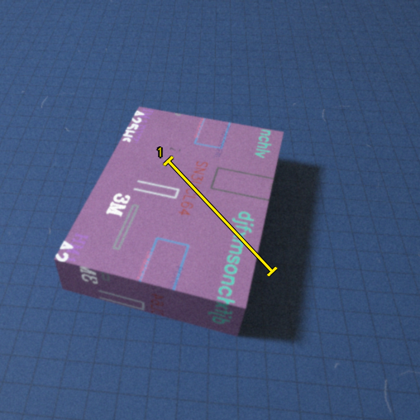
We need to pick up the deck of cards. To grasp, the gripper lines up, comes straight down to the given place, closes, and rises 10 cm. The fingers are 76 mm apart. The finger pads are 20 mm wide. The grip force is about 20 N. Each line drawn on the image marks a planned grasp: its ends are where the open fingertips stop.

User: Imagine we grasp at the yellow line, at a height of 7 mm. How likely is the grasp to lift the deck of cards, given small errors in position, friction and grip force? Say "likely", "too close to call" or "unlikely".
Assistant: unlikely
